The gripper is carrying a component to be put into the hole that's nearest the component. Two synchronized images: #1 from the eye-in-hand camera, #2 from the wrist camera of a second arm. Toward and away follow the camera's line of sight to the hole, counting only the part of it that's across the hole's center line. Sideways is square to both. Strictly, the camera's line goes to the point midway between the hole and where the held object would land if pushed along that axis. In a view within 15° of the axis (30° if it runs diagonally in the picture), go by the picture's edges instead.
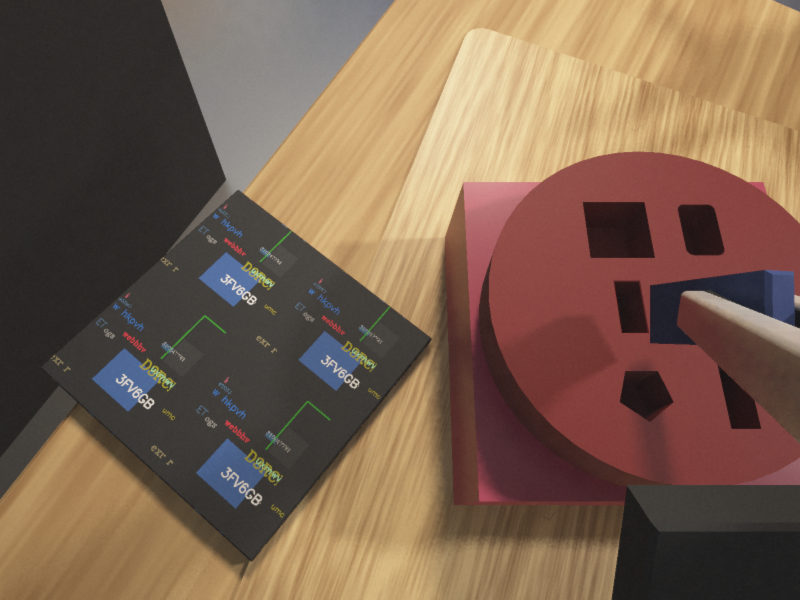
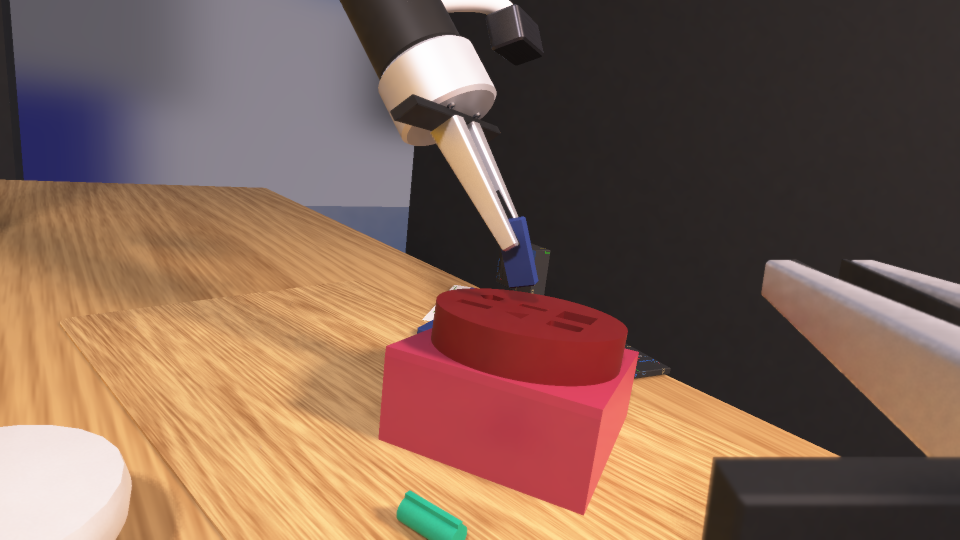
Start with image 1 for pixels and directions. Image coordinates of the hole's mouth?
(630, 306)
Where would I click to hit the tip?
(659, 314)
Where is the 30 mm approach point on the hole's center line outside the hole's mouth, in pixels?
(678, 262)
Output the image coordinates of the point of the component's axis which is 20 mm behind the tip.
(714, 312)
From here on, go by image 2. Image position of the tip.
(524, 285)
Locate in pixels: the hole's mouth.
(533, 307)
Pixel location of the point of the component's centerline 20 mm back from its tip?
(517, 251)
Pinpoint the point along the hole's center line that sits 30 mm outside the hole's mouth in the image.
(541, 255)
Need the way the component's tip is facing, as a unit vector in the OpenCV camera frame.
[0.21, 0.96, 0.19]
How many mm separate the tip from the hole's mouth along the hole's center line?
12 mm
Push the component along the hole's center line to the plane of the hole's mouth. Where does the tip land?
(520, 305)
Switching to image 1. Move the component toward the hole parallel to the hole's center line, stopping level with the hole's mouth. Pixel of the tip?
(642, 328)
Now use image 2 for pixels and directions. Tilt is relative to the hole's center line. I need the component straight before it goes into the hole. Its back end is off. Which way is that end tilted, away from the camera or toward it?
Toward the camera.
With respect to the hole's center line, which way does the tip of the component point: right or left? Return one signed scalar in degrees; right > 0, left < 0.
20
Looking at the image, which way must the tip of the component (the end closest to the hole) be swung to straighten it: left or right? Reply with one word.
left
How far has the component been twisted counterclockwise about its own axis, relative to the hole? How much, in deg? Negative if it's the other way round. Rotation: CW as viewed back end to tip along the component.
0
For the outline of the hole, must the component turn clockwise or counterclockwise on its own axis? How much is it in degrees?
0°
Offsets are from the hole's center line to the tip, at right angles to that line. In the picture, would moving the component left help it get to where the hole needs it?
No
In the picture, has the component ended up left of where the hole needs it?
Yes
